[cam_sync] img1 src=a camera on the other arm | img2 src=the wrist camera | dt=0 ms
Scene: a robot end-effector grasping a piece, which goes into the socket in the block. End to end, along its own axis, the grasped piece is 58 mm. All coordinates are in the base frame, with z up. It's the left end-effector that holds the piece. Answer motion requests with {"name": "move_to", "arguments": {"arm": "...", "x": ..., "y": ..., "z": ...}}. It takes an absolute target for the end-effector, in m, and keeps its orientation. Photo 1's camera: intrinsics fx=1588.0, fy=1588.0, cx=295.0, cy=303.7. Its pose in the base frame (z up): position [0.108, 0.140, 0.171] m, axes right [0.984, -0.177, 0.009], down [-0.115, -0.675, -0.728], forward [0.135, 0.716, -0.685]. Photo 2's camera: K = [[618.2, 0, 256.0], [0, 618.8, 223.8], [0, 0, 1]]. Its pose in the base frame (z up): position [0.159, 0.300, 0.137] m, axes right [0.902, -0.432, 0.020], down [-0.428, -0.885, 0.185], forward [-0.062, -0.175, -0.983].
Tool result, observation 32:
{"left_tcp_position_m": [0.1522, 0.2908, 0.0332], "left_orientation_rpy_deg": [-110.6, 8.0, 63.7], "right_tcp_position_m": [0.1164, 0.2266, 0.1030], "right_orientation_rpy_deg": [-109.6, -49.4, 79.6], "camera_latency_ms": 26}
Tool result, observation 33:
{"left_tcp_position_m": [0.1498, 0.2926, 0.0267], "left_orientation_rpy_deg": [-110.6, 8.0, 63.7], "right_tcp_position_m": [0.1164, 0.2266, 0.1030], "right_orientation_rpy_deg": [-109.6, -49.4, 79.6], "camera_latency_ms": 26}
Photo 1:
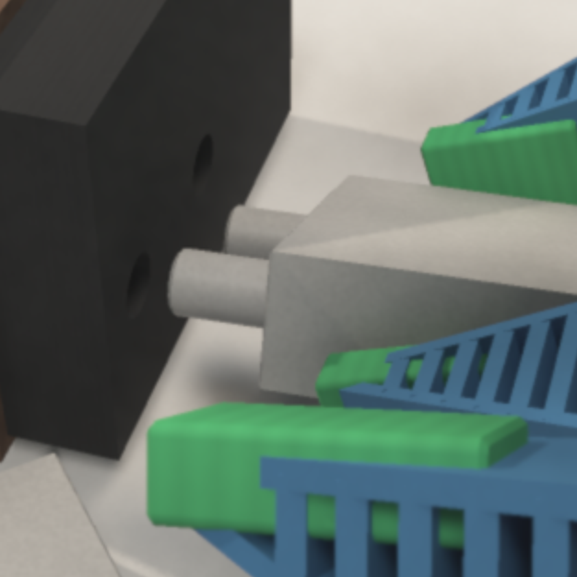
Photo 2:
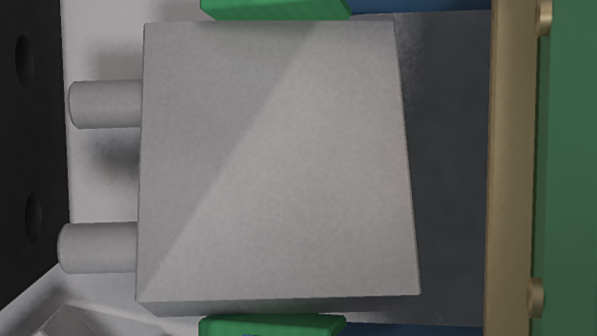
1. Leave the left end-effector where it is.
{"name": "move_to", "arguments": {"arm": "left", "x": 0.1498, "y": 0.2926, "z": 0.0267}}
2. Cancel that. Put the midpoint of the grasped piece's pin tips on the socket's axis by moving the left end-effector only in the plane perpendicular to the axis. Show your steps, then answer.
Now at [0.1498, 0.2926, 0.0267]
Move by [0.0025, 0.0051, -0.0001]
x: 0.1498 + 0.0025 = 0.1523
y: 0.2926 + 0.0051 = 0.2977
z: 0.0267 - 0.0001 = 0.0266
Answer: {"name": "move_to", "arguments": {"arm": "left", "x": 0.1523, "y": 0.2977, "z": 0.0266}}
